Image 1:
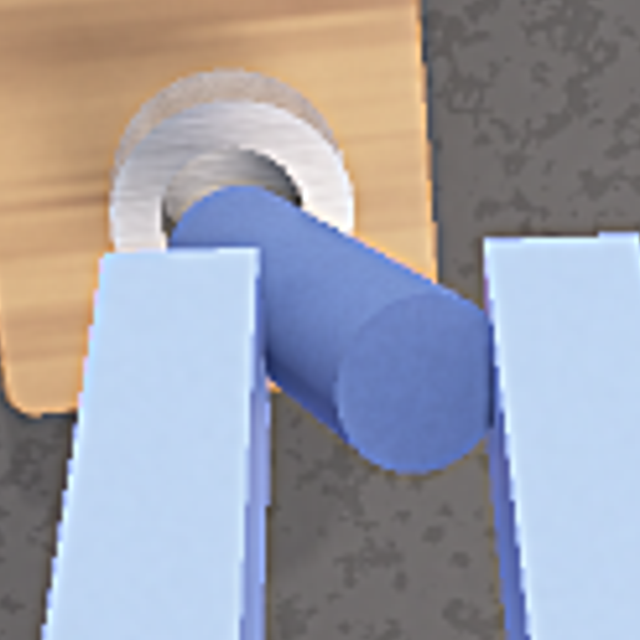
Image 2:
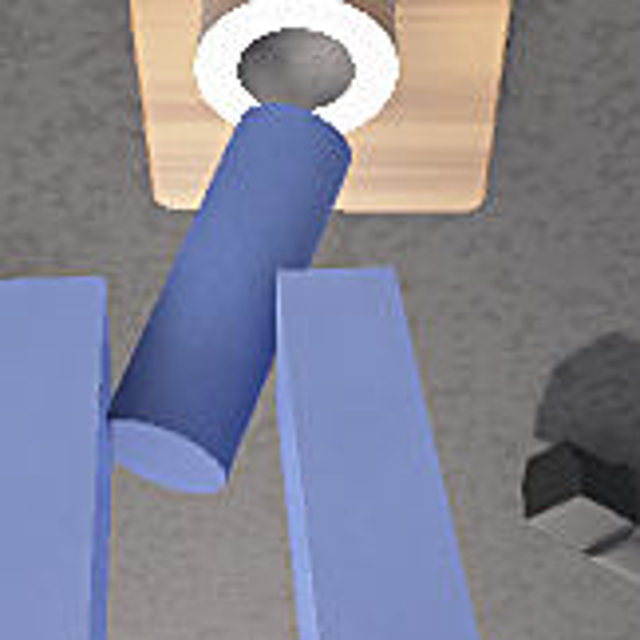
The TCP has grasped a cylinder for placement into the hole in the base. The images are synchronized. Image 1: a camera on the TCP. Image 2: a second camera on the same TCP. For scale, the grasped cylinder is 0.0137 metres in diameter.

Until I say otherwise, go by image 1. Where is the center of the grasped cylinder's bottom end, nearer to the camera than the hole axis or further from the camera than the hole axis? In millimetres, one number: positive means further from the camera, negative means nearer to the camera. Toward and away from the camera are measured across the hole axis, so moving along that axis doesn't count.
0.0
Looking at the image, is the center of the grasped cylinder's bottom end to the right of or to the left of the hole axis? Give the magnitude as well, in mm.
0.0 mm
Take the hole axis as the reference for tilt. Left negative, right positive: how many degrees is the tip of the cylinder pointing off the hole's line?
-17°
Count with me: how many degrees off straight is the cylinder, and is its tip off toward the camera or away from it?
5 degrees, away from the camera.
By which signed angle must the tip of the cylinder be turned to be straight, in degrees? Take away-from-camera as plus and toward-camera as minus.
-5°
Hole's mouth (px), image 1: [232, 216]
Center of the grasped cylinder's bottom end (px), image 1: [237, 258]
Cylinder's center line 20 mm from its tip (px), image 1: [316, 311]
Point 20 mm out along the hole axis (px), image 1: [241, 291]
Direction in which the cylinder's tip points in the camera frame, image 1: [-0.37, -0.18, 0.91]
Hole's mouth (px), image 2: [295, 71]
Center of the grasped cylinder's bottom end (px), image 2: [293, 143]
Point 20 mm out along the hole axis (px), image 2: [292, 199]
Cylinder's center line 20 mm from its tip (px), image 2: [233, 285]
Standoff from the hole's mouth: 11.6 mm
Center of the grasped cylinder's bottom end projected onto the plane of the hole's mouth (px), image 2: [295, 71]
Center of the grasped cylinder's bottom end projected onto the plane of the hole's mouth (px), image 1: [232, 216]
